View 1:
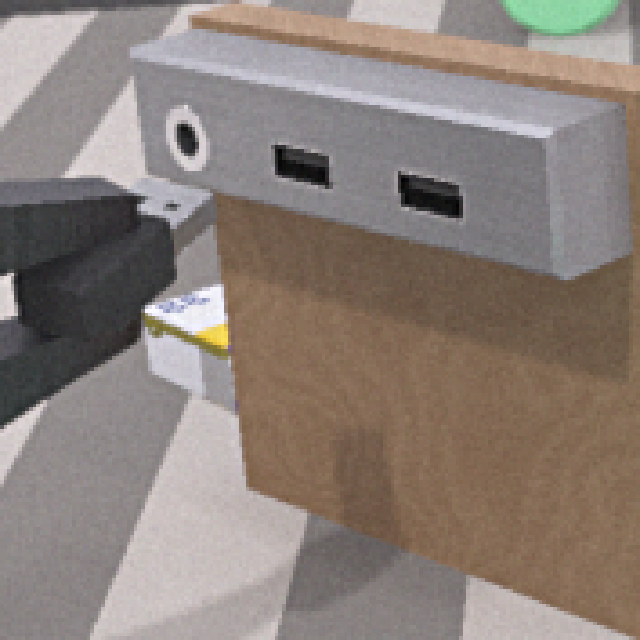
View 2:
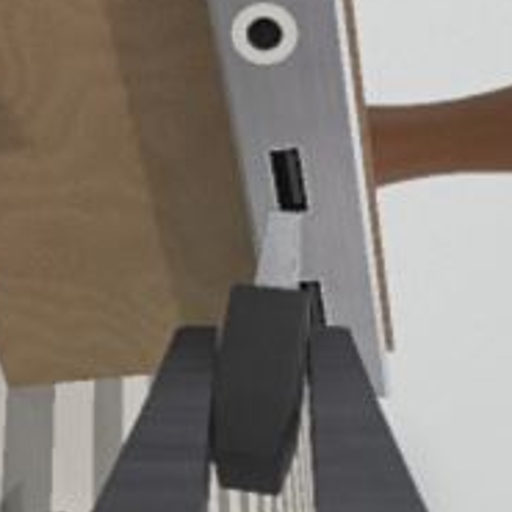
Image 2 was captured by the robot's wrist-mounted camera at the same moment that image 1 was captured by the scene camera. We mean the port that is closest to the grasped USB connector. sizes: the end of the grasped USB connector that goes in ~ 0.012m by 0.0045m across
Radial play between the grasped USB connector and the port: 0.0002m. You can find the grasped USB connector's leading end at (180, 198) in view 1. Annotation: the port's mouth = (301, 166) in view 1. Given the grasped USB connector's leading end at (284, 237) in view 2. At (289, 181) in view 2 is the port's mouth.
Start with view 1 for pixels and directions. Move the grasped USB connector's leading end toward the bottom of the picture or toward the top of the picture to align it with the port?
down

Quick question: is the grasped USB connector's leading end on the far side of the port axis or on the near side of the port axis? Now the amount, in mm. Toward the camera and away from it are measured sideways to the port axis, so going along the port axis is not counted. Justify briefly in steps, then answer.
View 1: leading end at (180, 198), port at (301, 166)
View 2: leading end at (284, 237), port at (289, 181)
Let g be the gap along the axis, d the offset away from view 1's camera, and s the offset downward in view 1
s ≈ -1.3 mm
In view 1 it looks 17.4 mm out along the axis: 0.79 g + 0.61 d = 17.4
In view 2 it looks 7.6 mm out along the axis: 0.55 g - 0.73 d + 0.41 s = 7.6
Solving: g = 19.4 mm, d = 3.4 mm
Answer: 3.4 mm to the far side

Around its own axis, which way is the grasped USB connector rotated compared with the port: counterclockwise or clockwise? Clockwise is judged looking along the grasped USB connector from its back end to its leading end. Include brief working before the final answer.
Across its leading end, its midline runs from (178, 183) to (182, 212)
Matched to the port, that would run from (176, 183) to (184, 212)
So it's rolled about 8° clockwise
Answer: clockwise

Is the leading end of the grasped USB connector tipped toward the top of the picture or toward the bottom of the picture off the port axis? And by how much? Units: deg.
15° up

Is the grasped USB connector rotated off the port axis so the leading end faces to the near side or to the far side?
far side

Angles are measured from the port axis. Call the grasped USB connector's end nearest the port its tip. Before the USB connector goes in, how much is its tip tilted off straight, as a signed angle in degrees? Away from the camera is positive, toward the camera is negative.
+12°

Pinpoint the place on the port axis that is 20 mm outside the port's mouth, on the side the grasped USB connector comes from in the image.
(192, 204)

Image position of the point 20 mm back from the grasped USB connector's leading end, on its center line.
(98, 266)

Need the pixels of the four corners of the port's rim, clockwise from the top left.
(271, 142), (329, 155), (332, 189), (275, 176)

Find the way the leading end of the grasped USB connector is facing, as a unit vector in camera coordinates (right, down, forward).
[0.49, -0.52, 0.70]

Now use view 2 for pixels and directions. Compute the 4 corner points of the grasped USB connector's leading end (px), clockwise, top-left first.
(267, 209), (300, 212), (300, 263), (270, 260)

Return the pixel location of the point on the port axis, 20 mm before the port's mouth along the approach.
(287, 261)

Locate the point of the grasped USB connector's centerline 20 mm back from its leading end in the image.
(262, 374)

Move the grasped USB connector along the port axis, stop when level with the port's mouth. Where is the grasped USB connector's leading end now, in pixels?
(286, 162)

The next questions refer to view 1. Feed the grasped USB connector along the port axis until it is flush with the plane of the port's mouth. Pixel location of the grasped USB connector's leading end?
(285, 161)

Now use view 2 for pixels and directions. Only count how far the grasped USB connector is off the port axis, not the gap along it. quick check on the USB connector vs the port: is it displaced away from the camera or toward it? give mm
toward the camera, 3.6 mm

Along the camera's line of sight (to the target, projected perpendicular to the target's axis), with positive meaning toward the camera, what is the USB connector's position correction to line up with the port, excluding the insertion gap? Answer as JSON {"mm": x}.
{"mm": -3.6}
